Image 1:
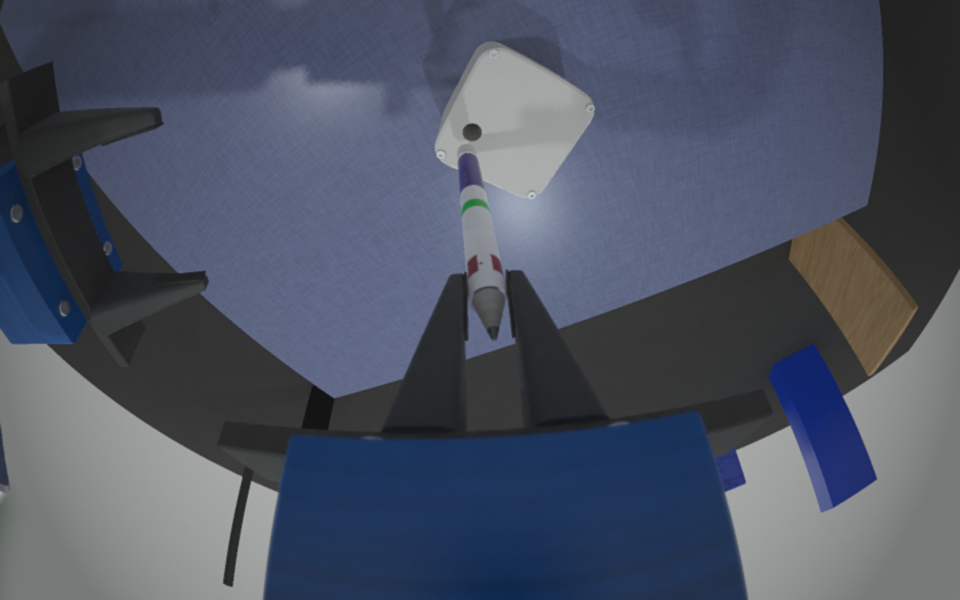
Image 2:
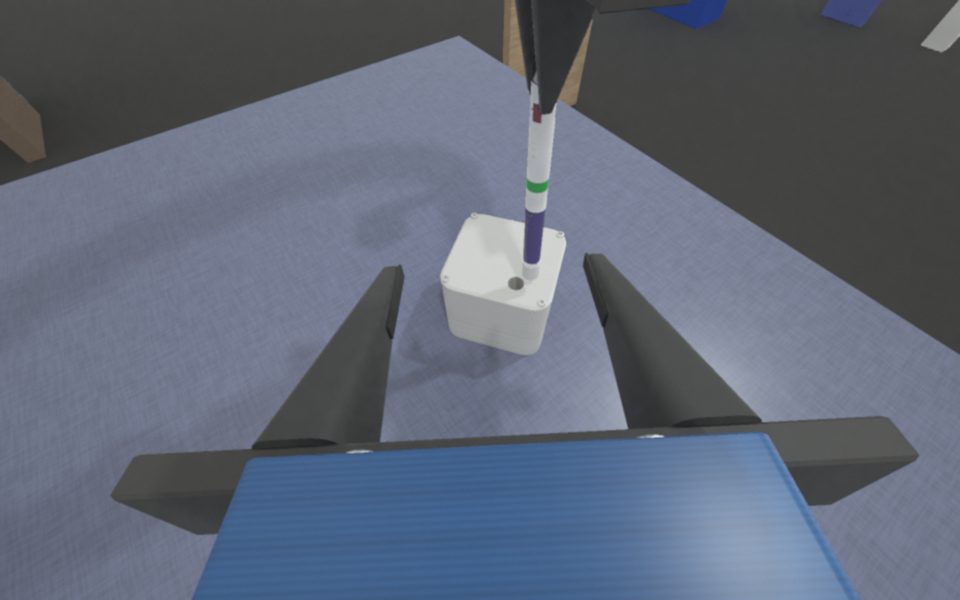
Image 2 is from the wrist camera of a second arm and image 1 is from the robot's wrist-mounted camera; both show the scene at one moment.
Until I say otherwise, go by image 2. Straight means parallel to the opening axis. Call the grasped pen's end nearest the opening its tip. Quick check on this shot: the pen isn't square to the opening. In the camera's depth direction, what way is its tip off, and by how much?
Toward the camera, 2°

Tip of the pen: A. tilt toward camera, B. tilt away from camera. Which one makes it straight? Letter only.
B

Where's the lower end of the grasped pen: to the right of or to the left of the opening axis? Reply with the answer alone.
Right

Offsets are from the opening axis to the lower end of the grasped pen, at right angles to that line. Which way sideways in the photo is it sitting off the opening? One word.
right

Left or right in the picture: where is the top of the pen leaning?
Left
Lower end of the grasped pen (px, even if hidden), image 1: [466, 152]
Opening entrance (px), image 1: [472, 132]
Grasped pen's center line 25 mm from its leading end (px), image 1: [469, 170]
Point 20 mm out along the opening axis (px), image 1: [472, 144]
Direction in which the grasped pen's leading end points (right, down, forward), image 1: [-0.08, -0.69, 0.72]
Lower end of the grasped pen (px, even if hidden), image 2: [530, 274]
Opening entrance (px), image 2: [515, 283]
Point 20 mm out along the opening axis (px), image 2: [518, 263]
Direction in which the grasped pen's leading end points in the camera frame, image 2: [0.04, 0.60, 0.80]
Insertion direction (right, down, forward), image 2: [0.00, 0.56, 0.83]
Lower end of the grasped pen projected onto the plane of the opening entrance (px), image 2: [528, 285]
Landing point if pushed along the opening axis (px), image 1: [466, 145]

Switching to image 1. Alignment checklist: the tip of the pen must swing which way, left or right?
right

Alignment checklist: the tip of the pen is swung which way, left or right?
left

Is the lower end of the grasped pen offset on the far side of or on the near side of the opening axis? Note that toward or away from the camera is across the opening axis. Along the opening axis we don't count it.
Far side
